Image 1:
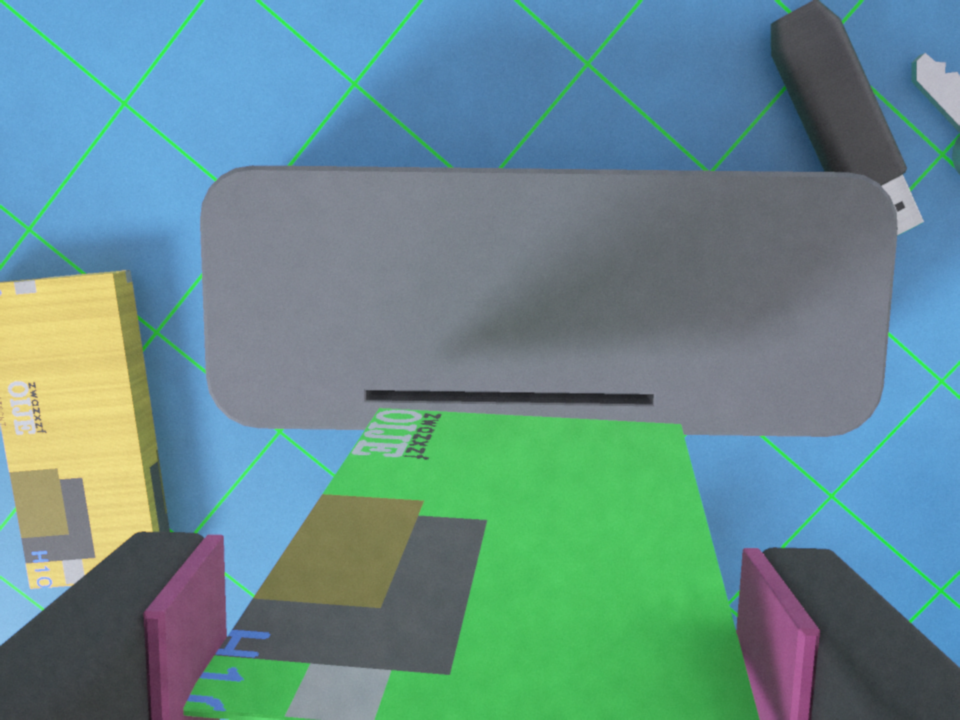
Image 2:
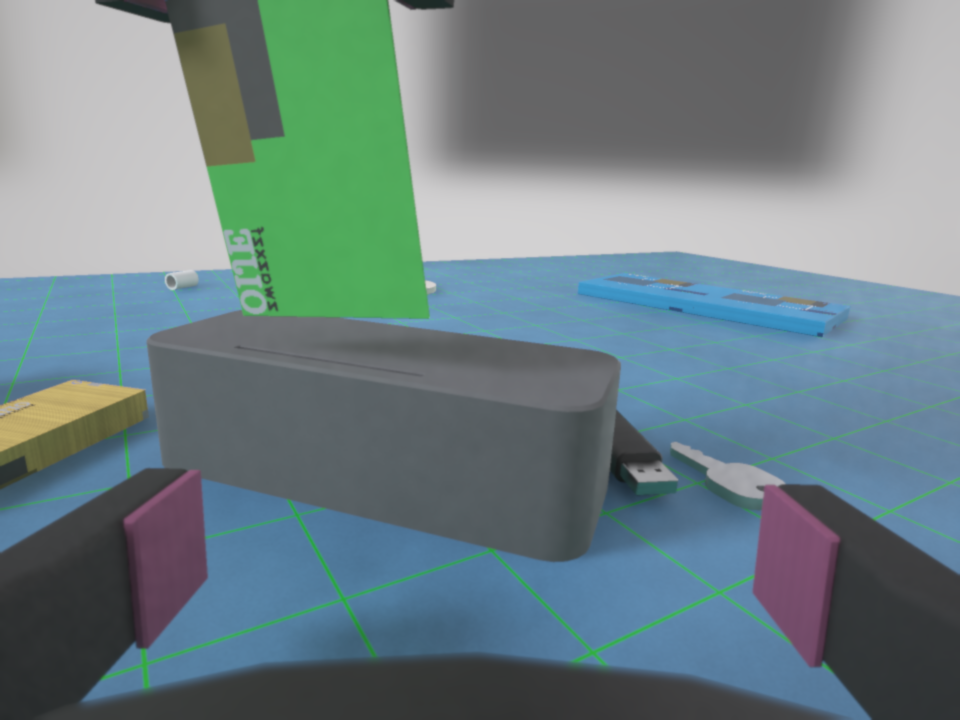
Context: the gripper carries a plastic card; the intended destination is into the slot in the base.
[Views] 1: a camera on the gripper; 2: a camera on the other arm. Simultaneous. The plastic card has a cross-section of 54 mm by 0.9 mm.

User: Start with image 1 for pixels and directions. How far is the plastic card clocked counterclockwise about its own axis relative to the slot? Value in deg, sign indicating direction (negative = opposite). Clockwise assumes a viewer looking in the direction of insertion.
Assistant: -1

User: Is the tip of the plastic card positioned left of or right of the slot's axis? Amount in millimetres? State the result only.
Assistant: Right, 3.0 mm

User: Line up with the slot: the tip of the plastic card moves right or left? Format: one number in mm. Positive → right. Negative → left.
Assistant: -3.0

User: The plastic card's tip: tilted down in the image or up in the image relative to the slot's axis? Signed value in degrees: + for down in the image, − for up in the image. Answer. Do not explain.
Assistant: -6

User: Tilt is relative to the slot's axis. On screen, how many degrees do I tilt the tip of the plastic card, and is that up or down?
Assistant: 6°, down

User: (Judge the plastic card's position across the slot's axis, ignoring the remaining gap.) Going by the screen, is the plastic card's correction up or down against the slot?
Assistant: The correction is up on the screen.

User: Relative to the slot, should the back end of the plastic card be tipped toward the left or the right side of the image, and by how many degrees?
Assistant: Toward the right side, 6 degrees

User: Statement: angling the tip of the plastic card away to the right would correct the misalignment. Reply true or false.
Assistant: false
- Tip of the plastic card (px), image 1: (527, 417)
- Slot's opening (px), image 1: (509, 397)
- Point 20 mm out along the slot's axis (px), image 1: (512, 422)
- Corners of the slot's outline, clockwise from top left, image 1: (367, 390), (652, 394), (652, 404), (367, 400)
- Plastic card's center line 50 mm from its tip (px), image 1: (501, 550)
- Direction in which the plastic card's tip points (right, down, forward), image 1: [0.11, -0.28, 0.95]
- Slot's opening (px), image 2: (325, 359)
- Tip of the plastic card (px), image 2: (331, 317)
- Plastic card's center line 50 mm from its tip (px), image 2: (288, 99)
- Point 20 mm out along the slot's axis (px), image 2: (322, 282)
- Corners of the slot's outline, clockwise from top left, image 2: (235, 347), (241, 345), (423, 373), (419, 376)
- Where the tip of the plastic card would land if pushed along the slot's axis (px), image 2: (332, 362)
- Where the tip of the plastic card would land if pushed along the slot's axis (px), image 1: (525, 403)
